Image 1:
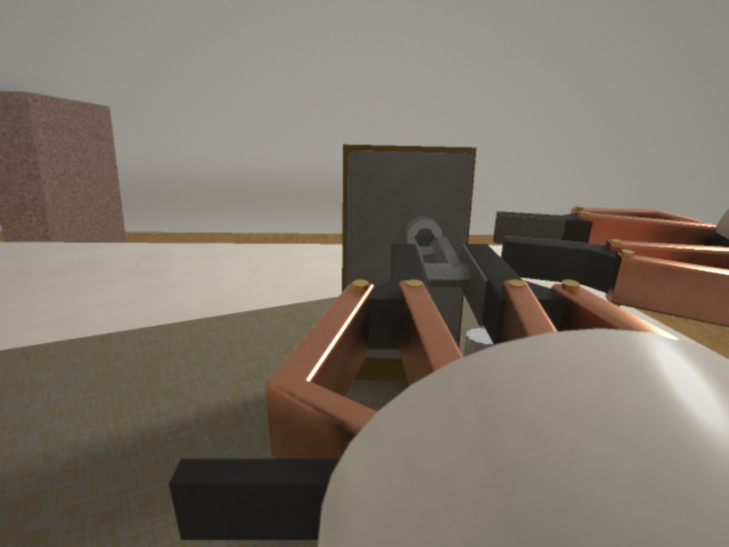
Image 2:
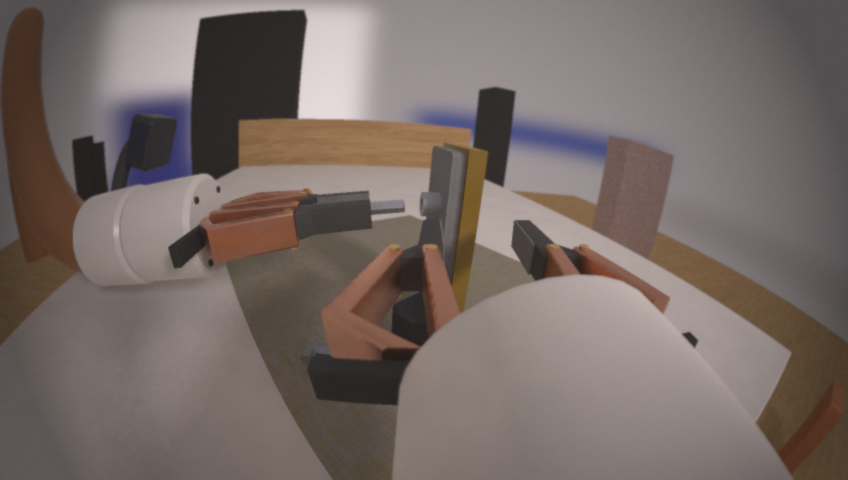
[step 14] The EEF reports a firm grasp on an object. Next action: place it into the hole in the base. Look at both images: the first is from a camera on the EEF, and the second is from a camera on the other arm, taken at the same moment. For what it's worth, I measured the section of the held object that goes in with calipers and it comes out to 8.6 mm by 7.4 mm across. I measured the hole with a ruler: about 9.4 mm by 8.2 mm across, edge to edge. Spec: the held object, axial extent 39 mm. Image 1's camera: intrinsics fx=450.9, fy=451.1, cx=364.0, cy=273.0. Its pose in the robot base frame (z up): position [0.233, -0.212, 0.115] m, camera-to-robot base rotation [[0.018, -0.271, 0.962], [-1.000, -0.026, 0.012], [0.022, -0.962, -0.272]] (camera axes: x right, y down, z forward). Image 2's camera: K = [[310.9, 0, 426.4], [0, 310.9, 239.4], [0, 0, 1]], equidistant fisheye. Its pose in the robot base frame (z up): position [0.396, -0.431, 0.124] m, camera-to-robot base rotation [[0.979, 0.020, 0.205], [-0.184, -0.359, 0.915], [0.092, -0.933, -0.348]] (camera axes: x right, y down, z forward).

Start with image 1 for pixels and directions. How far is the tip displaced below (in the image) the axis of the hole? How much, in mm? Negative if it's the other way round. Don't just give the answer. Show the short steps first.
Tip at [440, 244], hole at [424, 237]
Gap along the axis ≈ 12.1 mm
Pushed straight in, it lands at [436, 238]
Its miss has a component of 0.9 px down in the image
Scale that way ≈ 2.19 px/mm
Offset = 0.9 / 2.19 = 0.4 mm
=> +0.4
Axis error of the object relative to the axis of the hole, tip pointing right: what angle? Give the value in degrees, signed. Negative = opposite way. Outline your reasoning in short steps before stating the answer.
Tip at [440, 244]
30 mm back along its center line: [453, 270]
If it were straight, that would be at [452, 261]
The difference has a component of 1.5 px right
At about 2.77 px/mm, that's 1.5 / 2.77 = 0.5 mm
Its back end leans asin(0.5 / 30) = 1° that way, so its tip points left
=> -1
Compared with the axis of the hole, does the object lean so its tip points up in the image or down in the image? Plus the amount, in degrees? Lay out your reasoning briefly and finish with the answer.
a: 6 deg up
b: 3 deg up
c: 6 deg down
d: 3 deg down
Tip at [440, 244]
30 mm back along its center line: [453, 270]
If it were straight, that would be at [452, 261]
The difference has a component of 8.8 px down in the image
At about 2.68 px/mm, that's 8.8 / 2.68 = 3.3 mm
Its back end leans asin(3.3 / 30) = 6° that way, so its tip points up in the image
=> a
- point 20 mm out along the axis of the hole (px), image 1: [430, 247]
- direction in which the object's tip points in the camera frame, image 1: [0.00, -0.38, 0.93]
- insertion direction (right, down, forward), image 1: [0.02, -0.27, 0.96]
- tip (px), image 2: [404, 205]
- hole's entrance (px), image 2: [421, 204]
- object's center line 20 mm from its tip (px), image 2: [372, 208]
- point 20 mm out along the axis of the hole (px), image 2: [391, 202]
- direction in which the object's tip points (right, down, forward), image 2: [0.98, -0.09, 0.18]
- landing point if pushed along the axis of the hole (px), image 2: [422, 206]
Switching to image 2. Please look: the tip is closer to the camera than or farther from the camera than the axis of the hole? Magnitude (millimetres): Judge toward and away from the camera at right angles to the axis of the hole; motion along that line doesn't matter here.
closer, 4.9 mm
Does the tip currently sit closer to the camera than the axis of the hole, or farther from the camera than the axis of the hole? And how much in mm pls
closer, 4.9 mm
